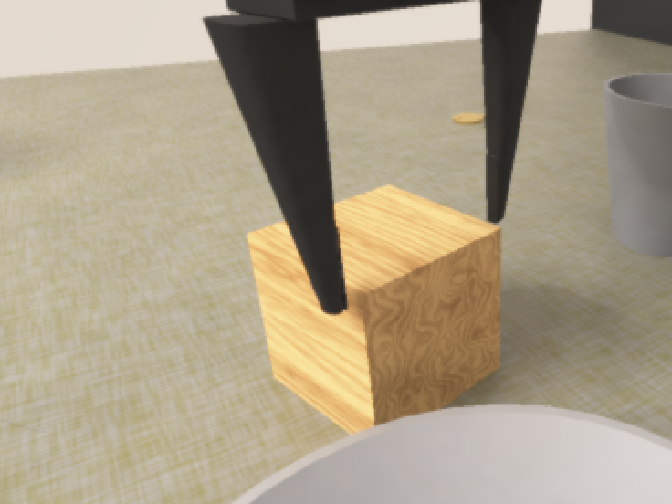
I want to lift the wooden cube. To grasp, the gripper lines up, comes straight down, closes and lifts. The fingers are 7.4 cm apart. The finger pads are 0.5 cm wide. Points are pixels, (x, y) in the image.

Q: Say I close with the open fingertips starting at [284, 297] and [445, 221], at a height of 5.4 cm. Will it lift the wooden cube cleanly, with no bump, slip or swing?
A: Yes.
